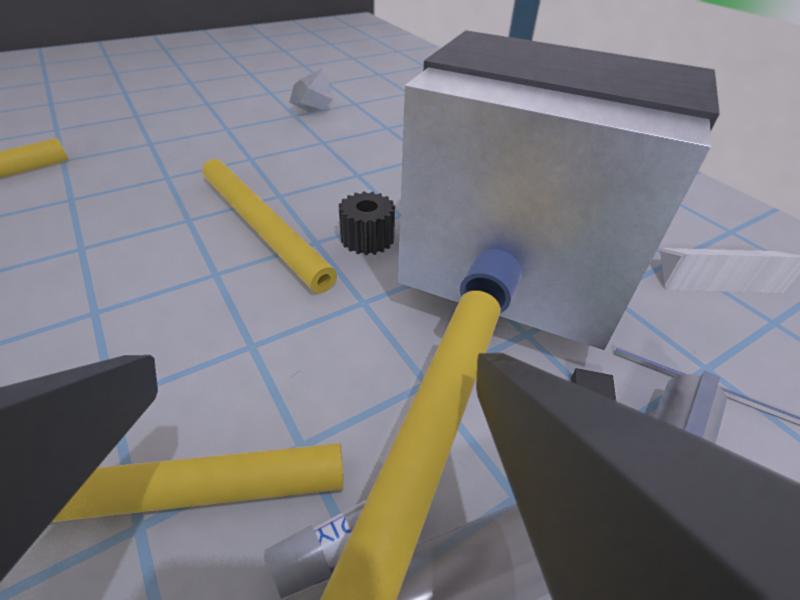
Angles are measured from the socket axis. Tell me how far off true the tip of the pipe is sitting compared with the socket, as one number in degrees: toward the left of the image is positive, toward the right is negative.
2°

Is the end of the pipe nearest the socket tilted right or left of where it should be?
left

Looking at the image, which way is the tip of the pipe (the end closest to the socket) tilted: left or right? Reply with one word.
left
